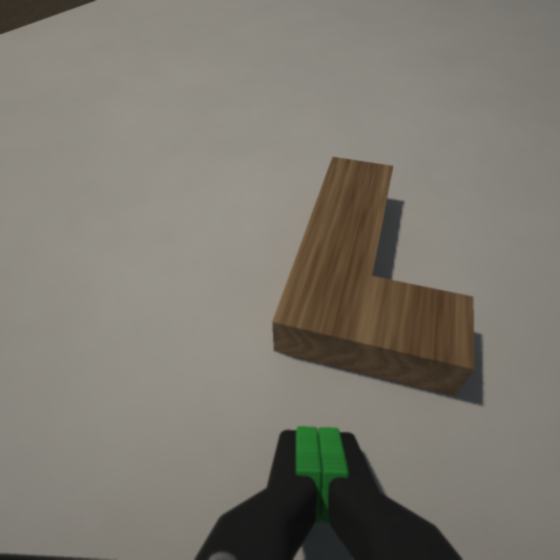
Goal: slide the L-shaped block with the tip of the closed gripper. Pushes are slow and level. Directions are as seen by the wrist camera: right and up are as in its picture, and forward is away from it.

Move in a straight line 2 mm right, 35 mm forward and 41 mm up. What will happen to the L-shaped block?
It slides, and turns clockwise by about 5° (seen from above).

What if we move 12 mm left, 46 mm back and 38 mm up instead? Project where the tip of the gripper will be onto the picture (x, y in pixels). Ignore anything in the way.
[276, 348]
